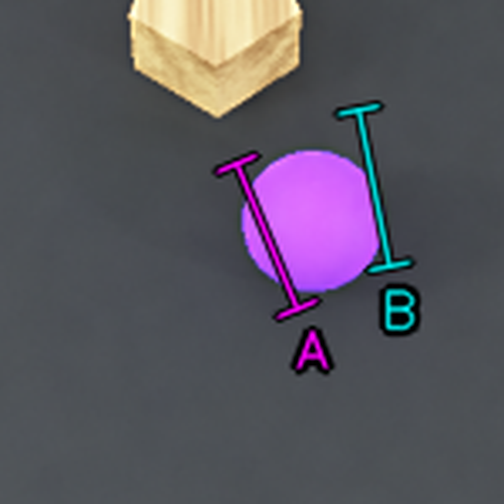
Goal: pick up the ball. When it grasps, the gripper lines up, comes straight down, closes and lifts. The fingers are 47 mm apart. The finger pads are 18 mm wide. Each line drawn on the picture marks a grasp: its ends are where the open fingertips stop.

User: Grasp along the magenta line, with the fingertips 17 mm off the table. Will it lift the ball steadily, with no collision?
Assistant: Yes.
